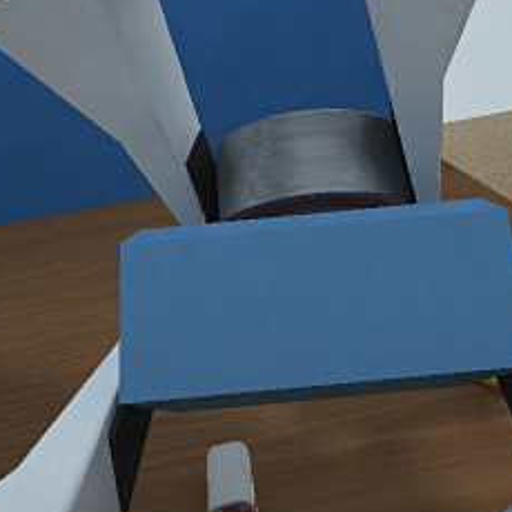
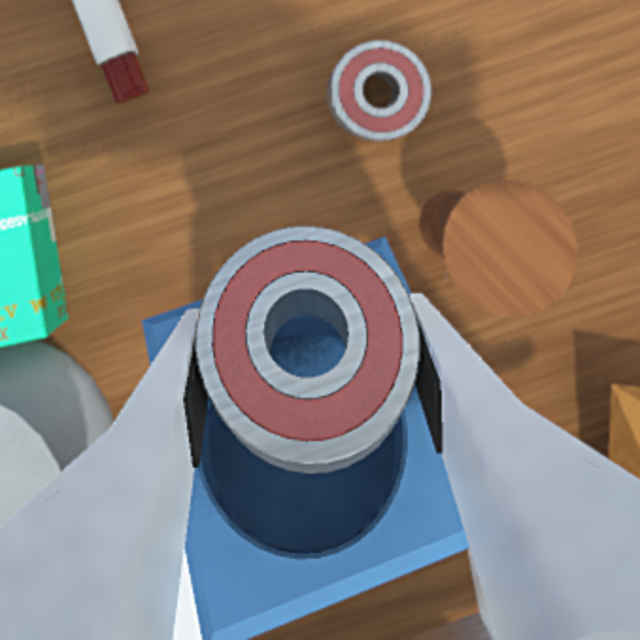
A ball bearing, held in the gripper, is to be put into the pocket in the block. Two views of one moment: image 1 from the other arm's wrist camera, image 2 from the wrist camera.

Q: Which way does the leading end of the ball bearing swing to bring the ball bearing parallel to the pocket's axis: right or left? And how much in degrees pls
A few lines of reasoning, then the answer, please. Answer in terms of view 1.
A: Leading end at x=316, y=222
10 mm back along its center line: x=310, y=170
If it were straight, that would be at x=310, y=169
The difference has a component of 0.2 px right
At about 5.4 px/mm, that's 0.2 / 5.4 = 0.0 mm
Its rear end leans asin(0.0 / 10) = 0° that way
Answer: 0°

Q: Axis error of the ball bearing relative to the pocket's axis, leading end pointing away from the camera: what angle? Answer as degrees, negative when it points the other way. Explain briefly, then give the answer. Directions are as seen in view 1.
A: Leading end at x=316, y=222
10 mm back along its center line: x=310, y=170
If it were straight, that would be at x=310, y=169
The difference has a component of 0.3 px farther from the camera
At about 1.71 px/mm, that's 0.3 / 1.71 = 0.2 mm
Its rear end leans asin(0.2 / 10) = 1° that way, so its leading end points closer to the camera
Answer: -1

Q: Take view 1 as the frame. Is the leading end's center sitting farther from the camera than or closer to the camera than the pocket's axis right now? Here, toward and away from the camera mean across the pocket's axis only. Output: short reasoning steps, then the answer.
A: Leading end at x=316, y=222, pocket at x=292, y=250
Gap along the axis ≈ 6.5 mm
Pushed straight in, it lands at x=321, y=258
Its miss has a component of 11.0 px farther from the camera
Scale that way ≈ 1.25 px/mm
Offset = 11.0 / 1.25 = 8.8 mm
Answer: Farther
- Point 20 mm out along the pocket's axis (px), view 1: x=280, y=137
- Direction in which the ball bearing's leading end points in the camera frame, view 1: [0.08, 0.89, -0.46]
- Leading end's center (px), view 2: x=307, y=354
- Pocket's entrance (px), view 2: x=298, y=423
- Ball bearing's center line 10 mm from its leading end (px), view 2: x=306, y=339
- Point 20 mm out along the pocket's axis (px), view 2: x=294, y=404
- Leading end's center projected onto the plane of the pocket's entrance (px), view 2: x=308, y=362

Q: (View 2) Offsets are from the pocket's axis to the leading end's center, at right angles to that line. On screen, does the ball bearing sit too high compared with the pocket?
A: Yes

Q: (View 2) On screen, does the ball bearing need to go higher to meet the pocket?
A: No
